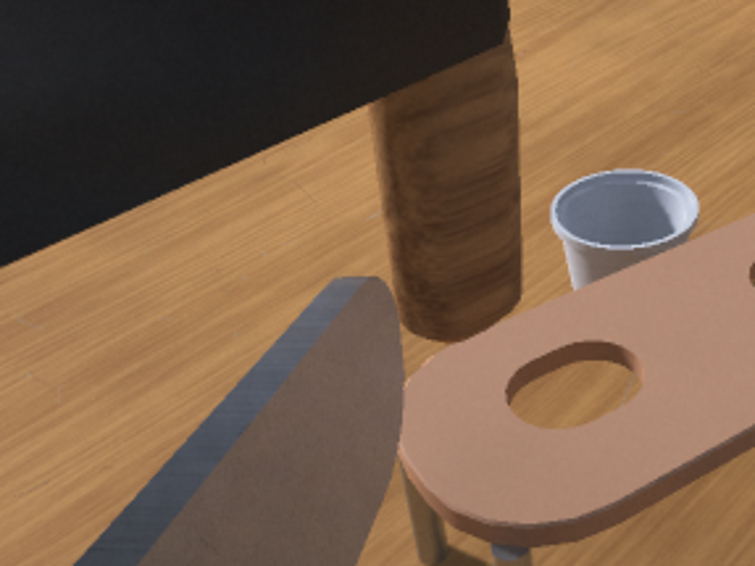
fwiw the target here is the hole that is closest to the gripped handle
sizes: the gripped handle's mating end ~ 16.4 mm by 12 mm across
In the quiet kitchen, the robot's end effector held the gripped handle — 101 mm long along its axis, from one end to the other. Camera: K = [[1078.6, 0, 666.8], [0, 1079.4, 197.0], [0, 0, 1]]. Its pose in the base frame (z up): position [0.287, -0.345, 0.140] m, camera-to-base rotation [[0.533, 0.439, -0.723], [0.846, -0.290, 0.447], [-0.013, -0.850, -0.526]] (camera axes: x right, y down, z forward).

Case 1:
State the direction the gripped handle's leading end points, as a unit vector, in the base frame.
[-0.19, 0.02, -0.98]
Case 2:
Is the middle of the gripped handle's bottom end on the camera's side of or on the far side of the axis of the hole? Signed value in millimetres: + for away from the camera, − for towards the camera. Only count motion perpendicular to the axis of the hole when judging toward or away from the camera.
-5.5
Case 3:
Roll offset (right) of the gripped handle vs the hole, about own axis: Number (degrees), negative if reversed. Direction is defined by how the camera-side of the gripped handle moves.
1
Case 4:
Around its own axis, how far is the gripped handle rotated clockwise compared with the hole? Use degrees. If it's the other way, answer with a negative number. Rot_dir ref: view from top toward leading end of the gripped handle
-1
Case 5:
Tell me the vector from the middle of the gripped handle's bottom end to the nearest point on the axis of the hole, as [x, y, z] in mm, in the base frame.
[0.2, 15.4, 0.0]
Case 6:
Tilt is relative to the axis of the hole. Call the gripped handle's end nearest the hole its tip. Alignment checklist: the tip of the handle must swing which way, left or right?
right
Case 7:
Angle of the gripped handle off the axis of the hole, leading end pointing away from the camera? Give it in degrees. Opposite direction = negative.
11
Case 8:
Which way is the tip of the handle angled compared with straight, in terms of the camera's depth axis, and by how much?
Away from the camera, 11°
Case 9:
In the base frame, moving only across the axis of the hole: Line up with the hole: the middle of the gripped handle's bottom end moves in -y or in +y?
+y
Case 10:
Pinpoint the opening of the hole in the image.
(575, 382)
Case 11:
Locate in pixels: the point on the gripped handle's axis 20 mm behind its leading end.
(452, 204)
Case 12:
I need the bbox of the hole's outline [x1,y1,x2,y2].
[505, 341, 644, 428]
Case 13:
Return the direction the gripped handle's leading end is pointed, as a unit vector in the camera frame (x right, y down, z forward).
[-0.07, 0.74, 0.67]
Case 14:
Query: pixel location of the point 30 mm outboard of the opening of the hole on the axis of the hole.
(562, 208)
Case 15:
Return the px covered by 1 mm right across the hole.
6.9
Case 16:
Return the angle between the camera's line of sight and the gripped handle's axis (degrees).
42 degrees
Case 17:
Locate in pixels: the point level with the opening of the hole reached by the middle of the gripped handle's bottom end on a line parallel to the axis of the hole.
(476, 422)
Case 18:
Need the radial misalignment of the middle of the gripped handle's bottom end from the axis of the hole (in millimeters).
15.4 mm
